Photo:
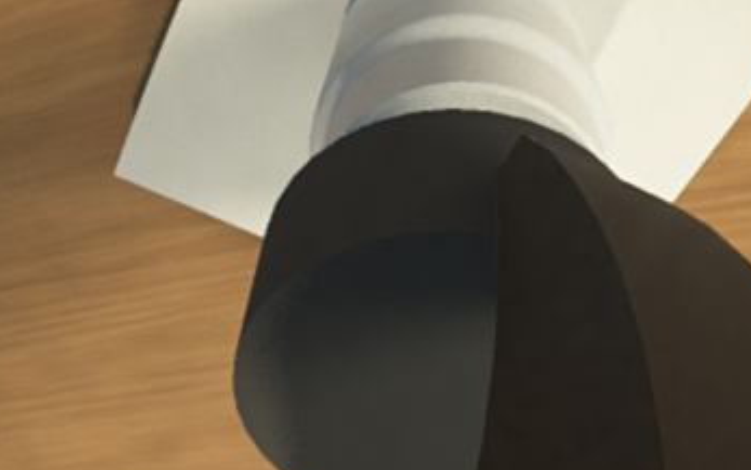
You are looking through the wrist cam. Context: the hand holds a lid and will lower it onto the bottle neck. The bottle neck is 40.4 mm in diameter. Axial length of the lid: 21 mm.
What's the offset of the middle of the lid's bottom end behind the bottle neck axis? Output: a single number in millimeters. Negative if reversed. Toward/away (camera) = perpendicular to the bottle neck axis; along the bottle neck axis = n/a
-1
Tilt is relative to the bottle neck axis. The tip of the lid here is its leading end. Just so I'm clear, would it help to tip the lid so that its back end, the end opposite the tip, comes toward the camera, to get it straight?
Yes
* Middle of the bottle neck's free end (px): [464, 228]
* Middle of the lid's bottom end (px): [456, 274]
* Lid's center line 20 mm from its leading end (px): [454, 401]
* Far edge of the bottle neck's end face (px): [466, 346]
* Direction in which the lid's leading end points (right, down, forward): [0.01, -0.74, 0.67]
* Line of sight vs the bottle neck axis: 31°
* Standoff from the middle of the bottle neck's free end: 11 mm
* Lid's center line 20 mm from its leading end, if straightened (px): [457, 384]
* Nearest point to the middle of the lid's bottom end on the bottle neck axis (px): [465, 278]
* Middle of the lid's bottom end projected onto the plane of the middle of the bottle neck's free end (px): [455, 225]
